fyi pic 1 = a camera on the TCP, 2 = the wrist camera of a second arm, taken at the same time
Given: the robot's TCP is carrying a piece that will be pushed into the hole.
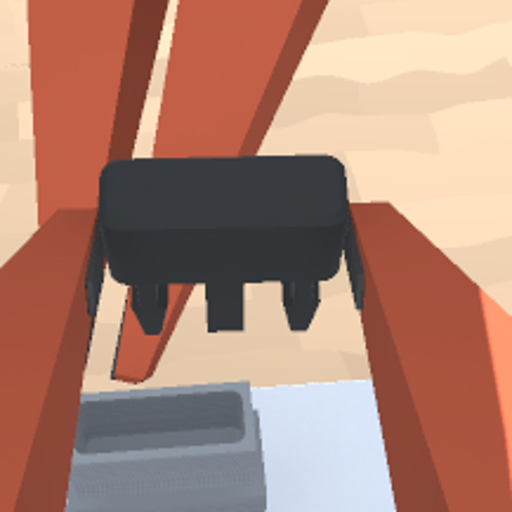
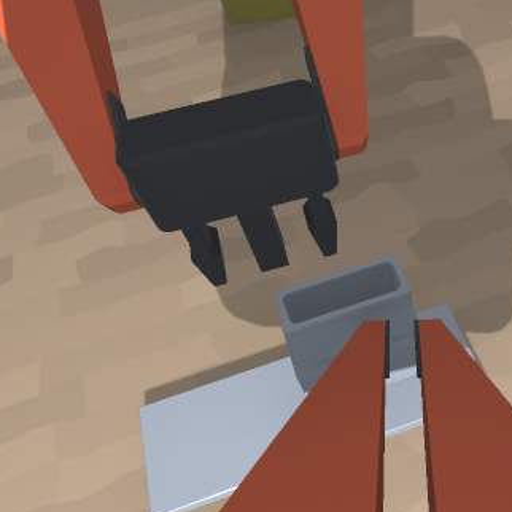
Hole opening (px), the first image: (159, 421)
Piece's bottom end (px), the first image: (225, 309)
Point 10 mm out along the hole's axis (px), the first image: (155, 398)
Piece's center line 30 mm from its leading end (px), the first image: (223, 200)
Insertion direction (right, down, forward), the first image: [0.02, 0.56, 0.83]
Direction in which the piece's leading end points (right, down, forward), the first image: [0.02, 0.56, 0.83]
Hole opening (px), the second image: (342, 291)
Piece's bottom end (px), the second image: (272, 255)
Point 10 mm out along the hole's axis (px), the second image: (335, 267)
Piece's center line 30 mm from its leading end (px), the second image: (224, 132)
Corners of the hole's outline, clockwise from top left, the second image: (281, 295), (390, 260), (403, 287), (290, 325)
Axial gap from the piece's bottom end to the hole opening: 27.3 mm
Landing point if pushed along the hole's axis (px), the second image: (301, 326)
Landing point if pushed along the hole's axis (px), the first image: (227, 383)
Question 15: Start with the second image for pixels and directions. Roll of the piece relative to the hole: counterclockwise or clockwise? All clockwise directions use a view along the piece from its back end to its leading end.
Clockwise
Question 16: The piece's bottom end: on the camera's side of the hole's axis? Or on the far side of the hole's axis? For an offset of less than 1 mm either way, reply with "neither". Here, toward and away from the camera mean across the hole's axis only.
Camera's side
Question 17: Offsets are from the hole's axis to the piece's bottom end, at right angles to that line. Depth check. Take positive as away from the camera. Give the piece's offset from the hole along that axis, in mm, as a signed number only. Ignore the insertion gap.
-6.3
